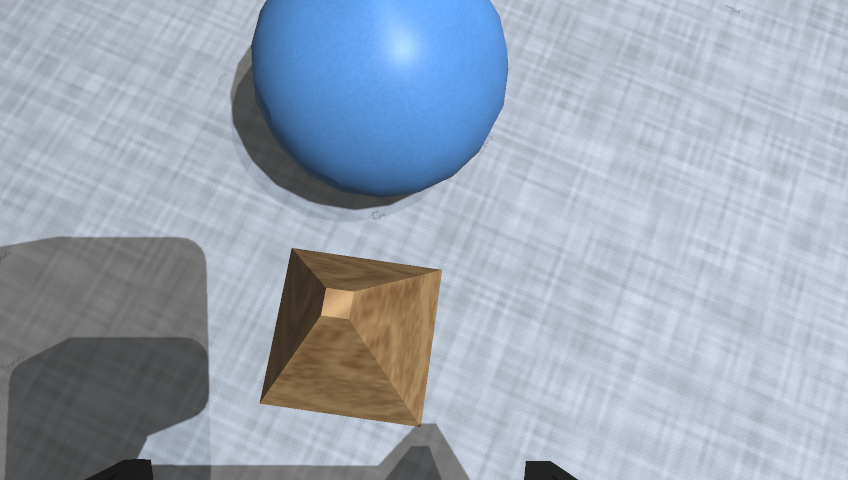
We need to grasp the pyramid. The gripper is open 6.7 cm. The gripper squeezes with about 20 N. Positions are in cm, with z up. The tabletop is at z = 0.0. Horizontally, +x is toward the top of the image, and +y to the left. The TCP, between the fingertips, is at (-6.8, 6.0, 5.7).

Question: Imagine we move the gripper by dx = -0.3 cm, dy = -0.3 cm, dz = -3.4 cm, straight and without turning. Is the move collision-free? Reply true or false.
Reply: true

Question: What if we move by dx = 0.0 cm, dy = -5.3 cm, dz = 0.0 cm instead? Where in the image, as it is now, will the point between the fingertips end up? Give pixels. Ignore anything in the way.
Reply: (627, 469)

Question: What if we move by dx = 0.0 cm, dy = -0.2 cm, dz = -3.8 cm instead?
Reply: (362, 457)

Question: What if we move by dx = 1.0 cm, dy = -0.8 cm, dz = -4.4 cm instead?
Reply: (390, 413)

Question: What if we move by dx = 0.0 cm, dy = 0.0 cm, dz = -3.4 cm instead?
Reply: (351, 458)

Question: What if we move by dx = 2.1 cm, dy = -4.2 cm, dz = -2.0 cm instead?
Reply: (540, 361)
